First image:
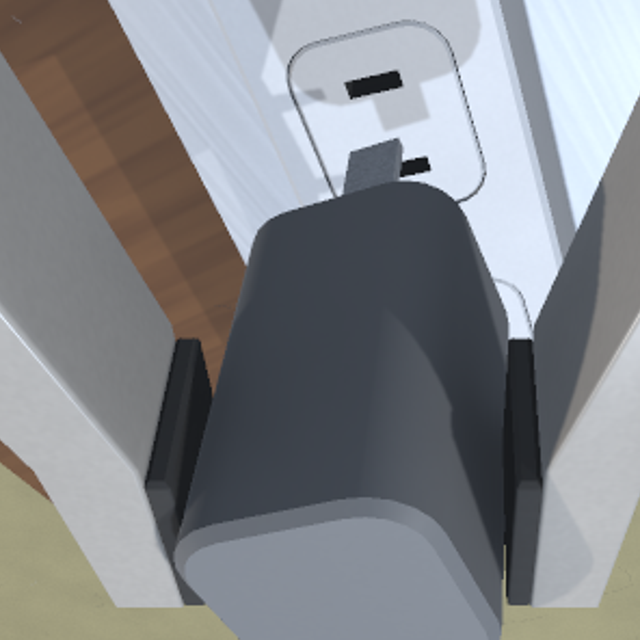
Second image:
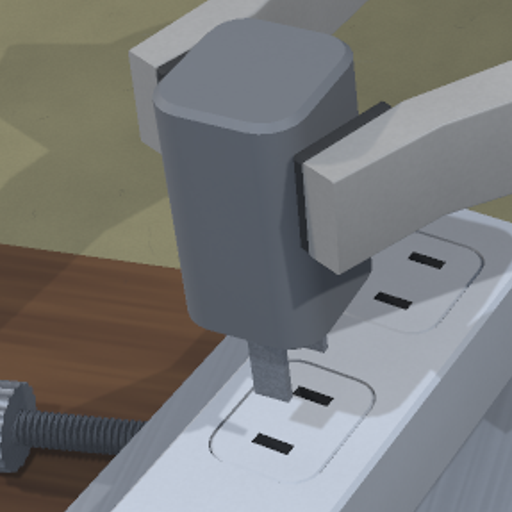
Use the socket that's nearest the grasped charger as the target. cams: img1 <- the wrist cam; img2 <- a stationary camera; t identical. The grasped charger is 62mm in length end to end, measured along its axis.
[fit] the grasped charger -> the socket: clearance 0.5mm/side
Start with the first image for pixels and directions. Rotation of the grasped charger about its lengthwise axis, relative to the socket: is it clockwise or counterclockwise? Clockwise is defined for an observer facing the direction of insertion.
counterclockwise
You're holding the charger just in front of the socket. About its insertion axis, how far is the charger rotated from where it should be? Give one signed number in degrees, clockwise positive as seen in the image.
-4.7°
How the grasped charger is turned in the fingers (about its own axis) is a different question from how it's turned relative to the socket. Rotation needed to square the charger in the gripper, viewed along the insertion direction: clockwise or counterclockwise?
Clockwise
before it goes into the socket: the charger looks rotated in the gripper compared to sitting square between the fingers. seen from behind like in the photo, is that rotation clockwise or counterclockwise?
counterclockwise
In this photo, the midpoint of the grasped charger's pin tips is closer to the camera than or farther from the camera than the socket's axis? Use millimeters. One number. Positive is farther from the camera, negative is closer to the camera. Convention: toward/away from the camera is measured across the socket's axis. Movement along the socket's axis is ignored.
0.1
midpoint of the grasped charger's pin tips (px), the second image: (292, 371)
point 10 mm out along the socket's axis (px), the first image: (382, 173)
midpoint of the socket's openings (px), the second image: (293, 419)
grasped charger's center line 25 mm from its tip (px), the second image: (277, 257)
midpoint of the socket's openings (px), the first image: (389, 128)
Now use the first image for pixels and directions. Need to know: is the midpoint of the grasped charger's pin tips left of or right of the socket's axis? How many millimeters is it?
2.0 mm right
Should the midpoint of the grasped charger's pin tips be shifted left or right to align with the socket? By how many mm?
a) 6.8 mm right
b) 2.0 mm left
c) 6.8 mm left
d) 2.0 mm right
b
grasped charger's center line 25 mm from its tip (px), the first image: (378, 328)
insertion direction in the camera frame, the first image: [0.05, -0.78, 0.62]
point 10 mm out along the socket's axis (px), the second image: (287, 377)
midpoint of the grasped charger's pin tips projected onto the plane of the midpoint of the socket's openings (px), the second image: (299, 426)
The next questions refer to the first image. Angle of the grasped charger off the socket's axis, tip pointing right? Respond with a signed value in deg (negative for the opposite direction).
0.1
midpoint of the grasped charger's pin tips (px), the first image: (396, 190)
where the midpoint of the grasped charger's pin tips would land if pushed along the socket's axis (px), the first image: (404, 131)
